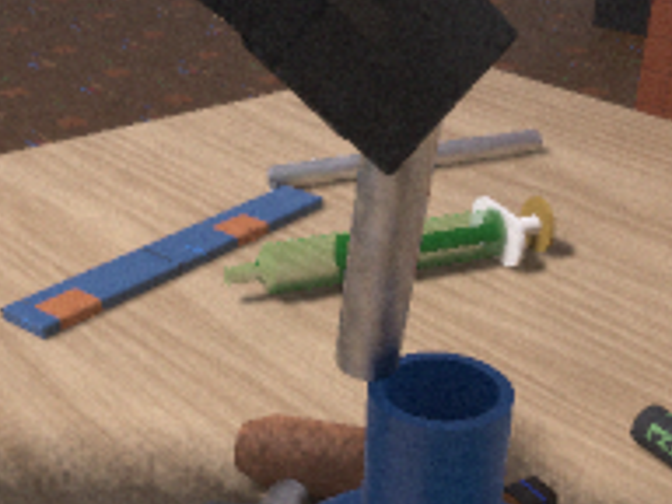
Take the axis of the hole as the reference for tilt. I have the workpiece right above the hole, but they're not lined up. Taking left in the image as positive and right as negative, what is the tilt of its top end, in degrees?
-5°

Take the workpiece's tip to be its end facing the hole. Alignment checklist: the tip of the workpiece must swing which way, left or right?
right

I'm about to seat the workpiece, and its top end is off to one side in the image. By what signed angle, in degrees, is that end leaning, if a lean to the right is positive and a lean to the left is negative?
5°

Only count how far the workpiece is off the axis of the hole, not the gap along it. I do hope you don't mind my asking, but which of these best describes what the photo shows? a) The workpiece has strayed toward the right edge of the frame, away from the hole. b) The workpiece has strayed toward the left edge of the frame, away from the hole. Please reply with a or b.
b

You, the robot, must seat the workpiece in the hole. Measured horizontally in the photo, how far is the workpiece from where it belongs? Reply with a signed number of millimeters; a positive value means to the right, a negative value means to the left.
-11 mm

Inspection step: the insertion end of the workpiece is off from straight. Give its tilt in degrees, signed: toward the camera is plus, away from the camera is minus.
-11°

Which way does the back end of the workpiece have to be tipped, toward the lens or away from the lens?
Away from the lens

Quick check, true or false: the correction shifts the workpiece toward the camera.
True

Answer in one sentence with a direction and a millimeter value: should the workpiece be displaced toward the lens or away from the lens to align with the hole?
It should be displaced 4 mm toward the lens.
